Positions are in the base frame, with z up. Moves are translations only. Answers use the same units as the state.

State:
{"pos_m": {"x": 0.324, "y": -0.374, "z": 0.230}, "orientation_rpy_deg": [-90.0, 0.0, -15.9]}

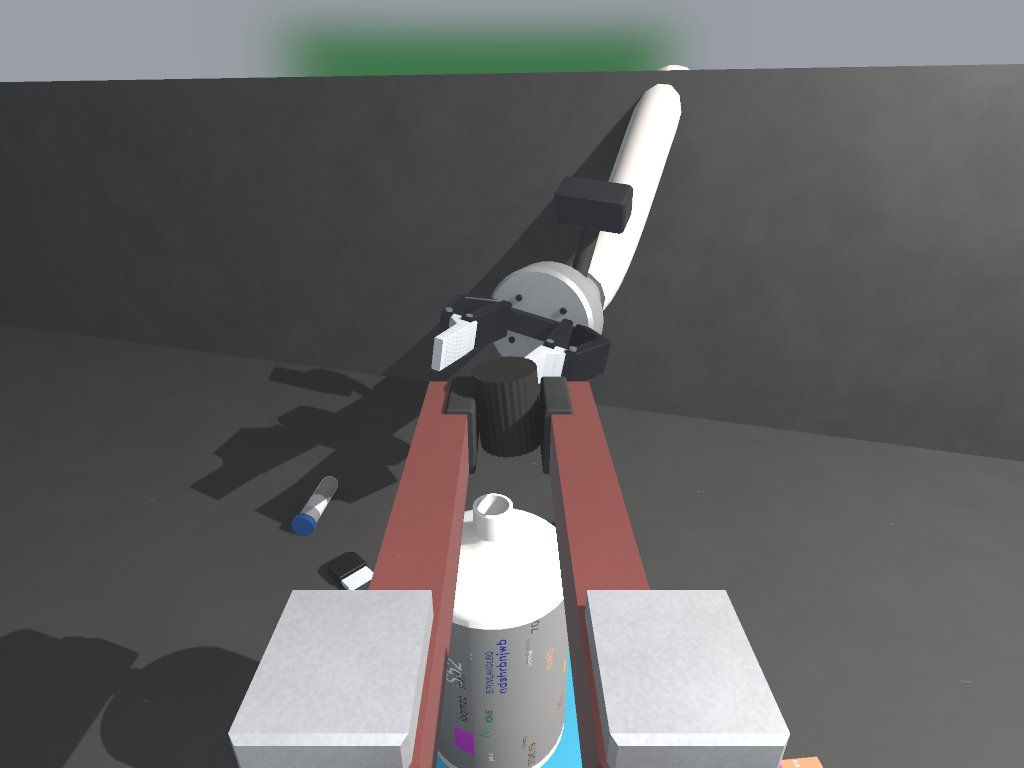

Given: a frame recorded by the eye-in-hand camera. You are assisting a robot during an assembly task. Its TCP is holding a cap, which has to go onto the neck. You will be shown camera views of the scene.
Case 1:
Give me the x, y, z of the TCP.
{"x": 0.324, "y": -0.374, "z": 0.230}
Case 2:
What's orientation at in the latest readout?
[-90.0, 0.0, -15.9]
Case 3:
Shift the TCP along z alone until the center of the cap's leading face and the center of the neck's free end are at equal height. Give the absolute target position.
{"x": 0.324, "y": -0.374, "z": 0.200}
